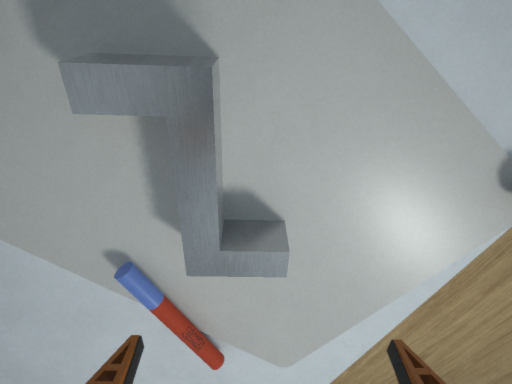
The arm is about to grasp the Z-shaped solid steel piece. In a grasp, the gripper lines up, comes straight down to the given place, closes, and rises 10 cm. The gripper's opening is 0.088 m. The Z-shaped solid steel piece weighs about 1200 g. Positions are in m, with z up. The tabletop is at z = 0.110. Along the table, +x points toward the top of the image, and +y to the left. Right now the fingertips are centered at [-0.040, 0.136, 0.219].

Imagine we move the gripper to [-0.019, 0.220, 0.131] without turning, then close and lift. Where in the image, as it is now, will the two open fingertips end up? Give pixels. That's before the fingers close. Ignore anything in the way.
[35, 172] and [192, 178]

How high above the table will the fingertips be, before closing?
0.021 m

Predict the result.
A finger hits the Z-shaped solid steel piece on the way in.

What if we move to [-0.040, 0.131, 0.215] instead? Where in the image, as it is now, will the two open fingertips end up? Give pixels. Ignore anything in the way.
[160, 331] and [399, 335]

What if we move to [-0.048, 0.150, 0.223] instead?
[105, 364] and [350, 367]

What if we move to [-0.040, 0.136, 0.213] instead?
[148, 325] and [382, 329]

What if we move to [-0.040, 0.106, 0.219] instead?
[230, 340] and [473, 344]
